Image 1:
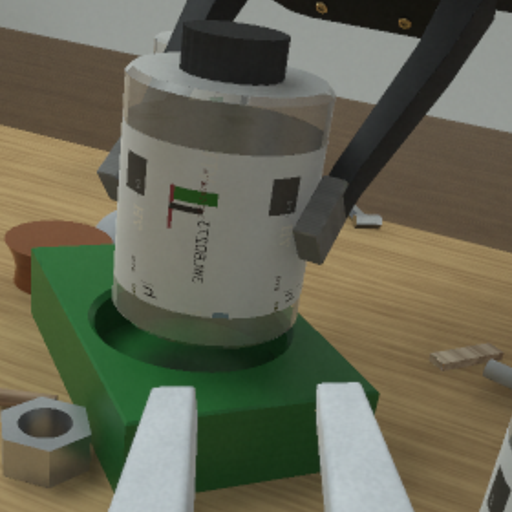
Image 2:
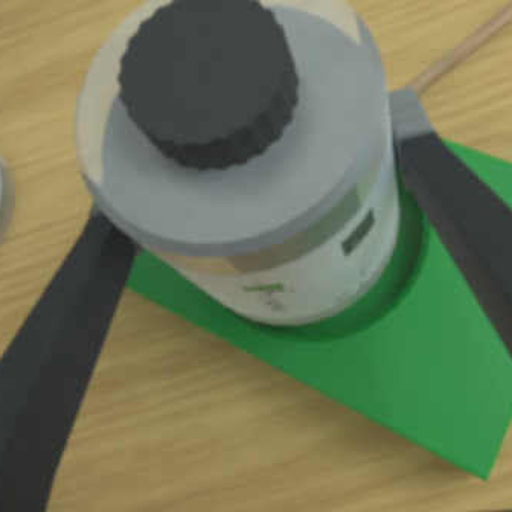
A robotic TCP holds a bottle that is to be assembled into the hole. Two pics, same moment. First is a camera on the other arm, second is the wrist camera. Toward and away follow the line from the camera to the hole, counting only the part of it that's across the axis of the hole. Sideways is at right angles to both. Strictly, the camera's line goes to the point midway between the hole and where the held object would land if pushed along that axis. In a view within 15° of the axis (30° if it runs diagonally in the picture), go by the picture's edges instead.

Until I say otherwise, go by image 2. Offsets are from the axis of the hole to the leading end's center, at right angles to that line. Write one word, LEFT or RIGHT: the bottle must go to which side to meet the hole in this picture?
RIGHT
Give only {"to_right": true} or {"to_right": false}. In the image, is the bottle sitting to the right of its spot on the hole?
{"to_right": false}
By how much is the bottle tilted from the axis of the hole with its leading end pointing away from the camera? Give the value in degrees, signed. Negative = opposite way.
0
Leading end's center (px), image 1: (204, 306)
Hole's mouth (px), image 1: (191, 320)
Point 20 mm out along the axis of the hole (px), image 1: (197, 266)
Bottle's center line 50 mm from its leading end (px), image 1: (221, 161)
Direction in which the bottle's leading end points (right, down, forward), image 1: [-0.11, 0.86, 0.49]
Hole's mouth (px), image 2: (308, 222)
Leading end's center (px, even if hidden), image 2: (289, 218)
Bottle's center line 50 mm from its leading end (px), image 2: (250, 150)
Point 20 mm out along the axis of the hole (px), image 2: (297, 200)
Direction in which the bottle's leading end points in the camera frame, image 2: [0.24, 0.37, 0.90]
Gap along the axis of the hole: 6.8 mm
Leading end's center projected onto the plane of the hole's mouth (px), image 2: (293, 225)
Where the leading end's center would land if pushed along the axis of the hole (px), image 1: (202, 324)
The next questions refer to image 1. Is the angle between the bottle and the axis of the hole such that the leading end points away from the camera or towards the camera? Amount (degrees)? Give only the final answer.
0 degrees
